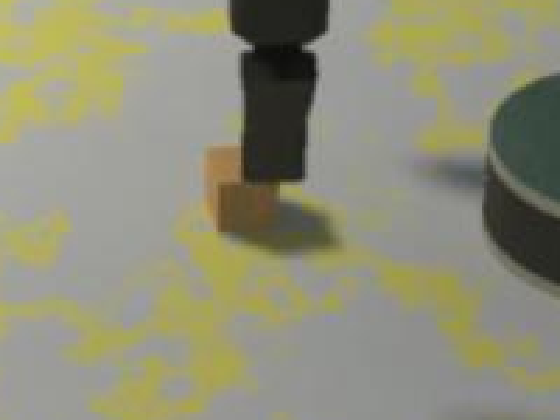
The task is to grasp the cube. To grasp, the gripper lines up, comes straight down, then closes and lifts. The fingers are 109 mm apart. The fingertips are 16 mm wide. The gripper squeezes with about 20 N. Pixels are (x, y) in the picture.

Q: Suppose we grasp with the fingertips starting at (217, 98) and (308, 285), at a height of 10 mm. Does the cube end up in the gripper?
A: Yes
